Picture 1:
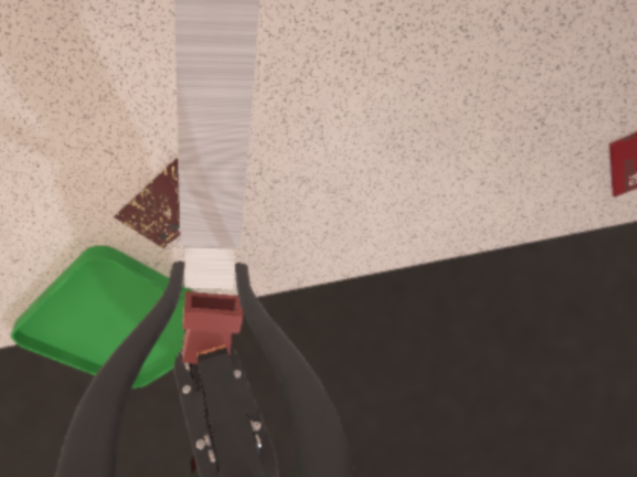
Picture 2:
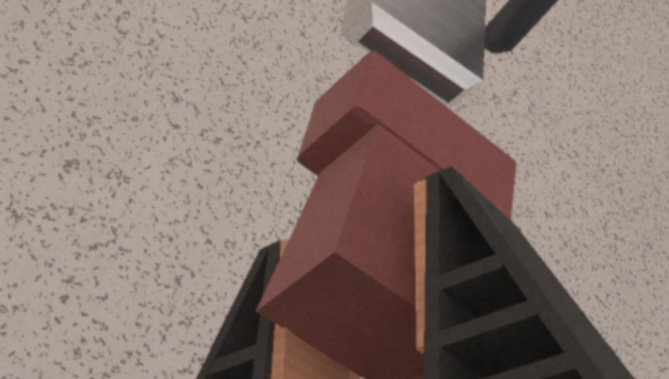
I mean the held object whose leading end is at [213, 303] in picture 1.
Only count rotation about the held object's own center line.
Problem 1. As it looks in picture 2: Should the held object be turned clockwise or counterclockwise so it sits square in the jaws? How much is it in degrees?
14.9° clockwise

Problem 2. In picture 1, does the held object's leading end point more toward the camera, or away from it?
toward
